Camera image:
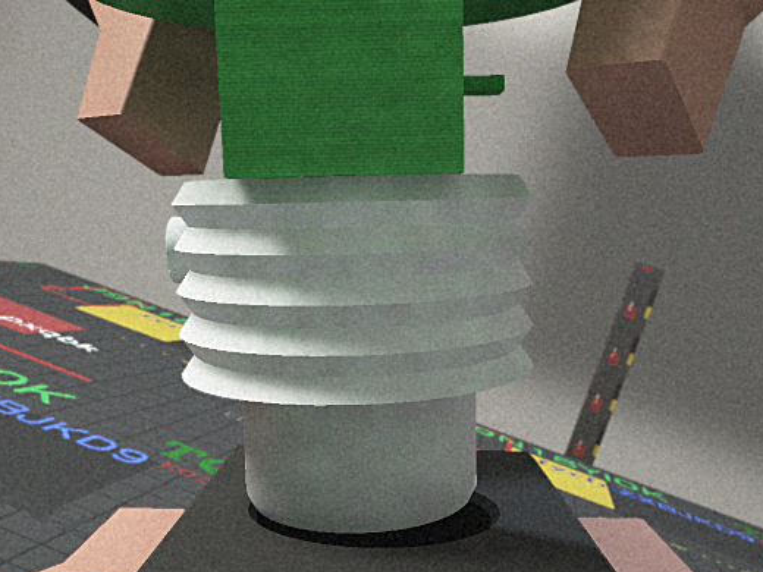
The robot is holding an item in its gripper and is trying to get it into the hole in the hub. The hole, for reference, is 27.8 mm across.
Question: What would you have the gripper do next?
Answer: Tilt the item's rear end 3° right and 4° to the far side, pivoting on its leading end. Shift the item 1 mm right and 2 mm to the near side. Then push it straight in.
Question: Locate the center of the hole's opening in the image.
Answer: (374, 506)
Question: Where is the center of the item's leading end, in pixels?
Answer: (362, 491)
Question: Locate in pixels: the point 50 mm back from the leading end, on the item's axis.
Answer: (349, 62)
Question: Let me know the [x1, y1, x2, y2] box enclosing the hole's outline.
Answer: [256, 477, 491, 544]
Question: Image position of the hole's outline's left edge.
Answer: (257, 504)
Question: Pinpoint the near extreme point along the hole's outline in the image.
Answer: (374, 544)
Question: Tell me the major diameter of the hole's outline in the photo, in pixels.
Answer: 235 px
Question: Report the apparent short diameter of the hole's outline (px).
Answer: 67 px
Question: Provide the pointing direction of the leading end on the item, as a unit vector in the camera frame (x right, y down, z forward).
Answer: [0.02, 0.98, 0.17]
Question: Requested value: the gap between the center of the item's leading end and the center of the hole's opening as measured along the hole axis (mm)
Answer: 1 mm
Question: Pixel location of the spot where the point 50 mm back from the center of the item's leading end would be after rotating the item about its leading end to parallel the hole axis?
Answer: (370, 67)
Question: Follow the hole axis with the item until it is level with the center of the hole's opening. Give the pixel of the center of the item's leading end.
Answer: (362, 501)
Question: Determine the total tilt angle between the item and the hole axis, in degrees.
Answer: 5°
